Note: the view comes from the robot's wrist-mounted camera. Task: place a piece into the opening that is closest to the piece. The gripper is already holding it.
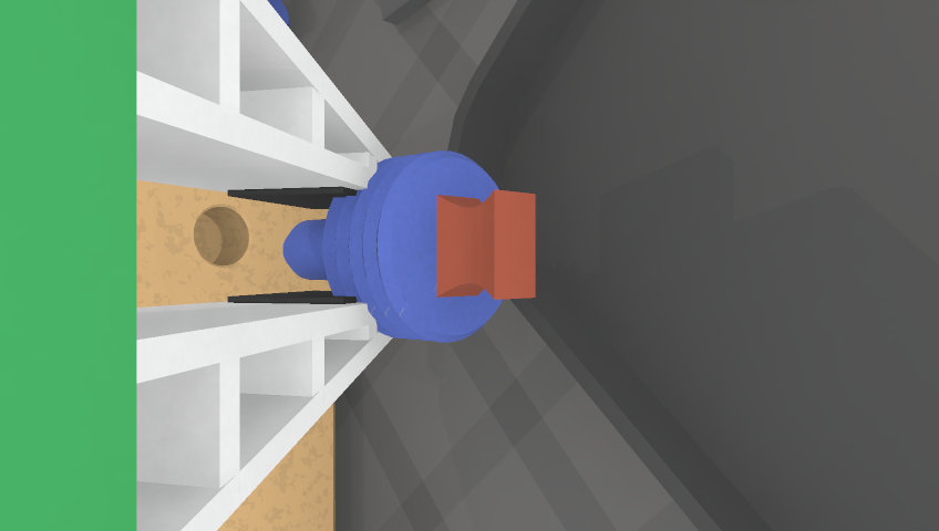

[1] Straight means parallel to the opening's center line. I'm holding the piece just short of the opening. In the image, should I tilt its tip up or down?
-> Down

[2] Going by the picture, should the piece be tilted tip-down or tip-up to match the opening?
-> tip-down

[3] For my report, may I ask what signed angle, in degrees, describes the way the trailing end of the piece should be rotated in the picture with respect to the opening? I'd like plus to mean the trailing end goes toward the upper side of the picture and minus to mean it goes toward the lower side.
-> +3°

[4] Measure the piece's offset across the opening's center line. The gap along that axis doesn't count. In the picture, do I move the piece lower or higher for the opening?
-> Move it higher in the picture.

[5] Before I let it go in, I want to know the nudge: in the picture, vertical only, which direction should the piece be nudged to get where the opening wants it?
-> Up

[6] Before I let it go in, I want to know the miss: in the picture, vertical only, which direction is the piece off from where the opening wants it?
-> Down

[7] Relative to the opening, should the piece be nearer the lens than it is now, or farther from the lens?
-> Nearer

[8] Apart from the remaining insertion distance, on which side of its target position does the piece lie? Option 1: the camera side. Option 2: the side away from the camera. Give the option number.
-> 2
